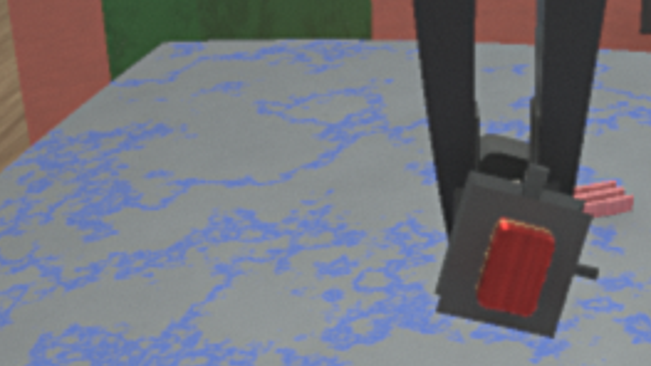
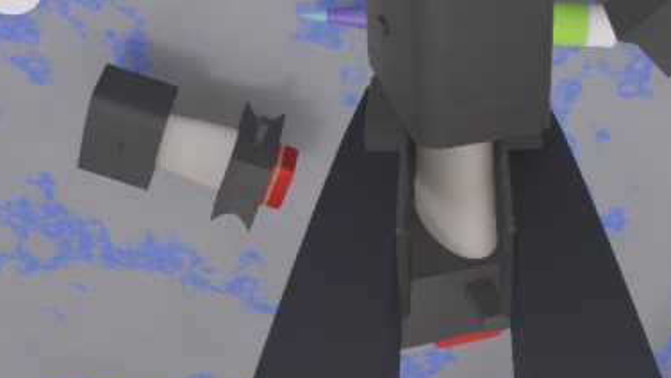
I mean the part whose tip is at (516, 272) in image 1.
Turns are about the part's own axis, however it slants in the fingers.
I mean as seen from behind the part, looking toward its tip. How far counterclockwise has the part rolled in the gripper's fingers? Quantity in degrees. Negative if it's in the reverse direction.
17.7
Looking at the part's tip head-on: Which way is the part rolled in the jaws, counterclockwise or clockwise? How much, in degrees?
clockwise, 17.7°
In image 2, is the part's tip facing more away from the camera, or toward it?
away
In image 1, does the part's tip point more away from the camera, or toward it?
toward
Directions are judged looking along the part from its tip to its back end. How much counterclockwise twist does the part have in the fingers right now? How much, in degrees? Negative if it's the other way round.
-17.7
